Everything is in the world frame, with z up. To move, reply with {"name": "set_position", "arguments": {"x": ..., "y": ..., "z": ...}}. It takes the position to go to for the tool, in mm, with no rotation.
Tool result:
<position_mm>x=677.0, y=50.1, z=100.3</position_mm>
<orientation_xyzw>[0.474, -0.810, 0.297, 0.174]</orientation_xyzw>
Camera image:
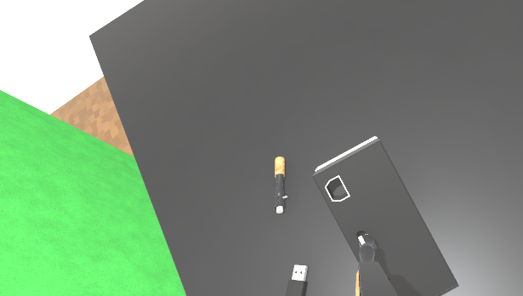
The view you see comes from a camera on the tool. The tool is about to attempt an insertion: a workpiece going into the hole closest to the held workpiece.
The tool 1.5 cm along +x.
{"name": "set_position", "arguments": {"x": 692.0, "y": 50.1, "z": 100.3}}
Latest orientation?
[0.474, -0.810, 0.297, 0.174]
